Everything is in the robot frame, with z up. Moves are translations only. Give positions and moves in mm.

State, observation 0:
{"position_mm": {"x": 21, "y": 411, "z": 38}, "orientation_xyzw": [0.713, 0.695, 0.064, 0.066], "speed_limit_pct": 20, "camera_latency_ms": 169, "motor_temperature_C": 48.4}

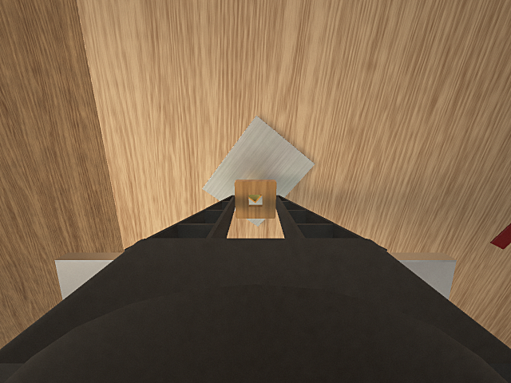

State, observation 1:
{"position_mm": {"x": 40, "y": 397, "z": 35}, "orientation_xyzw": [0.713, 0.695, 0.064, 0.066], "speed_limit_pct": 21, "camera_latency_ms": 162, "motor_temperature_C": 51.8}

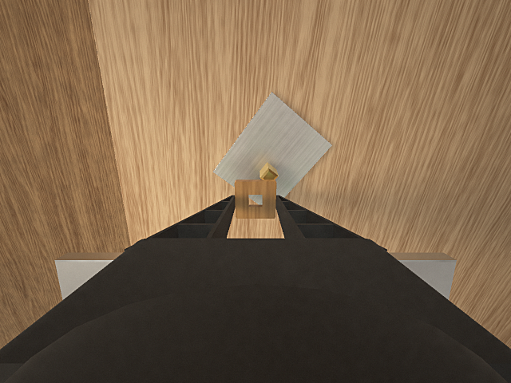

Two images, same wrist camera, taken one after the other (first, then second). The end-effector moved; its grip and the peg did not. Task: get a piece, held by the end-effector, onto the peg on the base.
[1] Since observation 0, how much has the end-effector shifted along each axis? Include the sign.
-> {"x": 19, "y": -14, "z": -3}

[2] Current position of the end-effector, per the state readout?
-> {"x": 40, "y": 397, "z": 35}
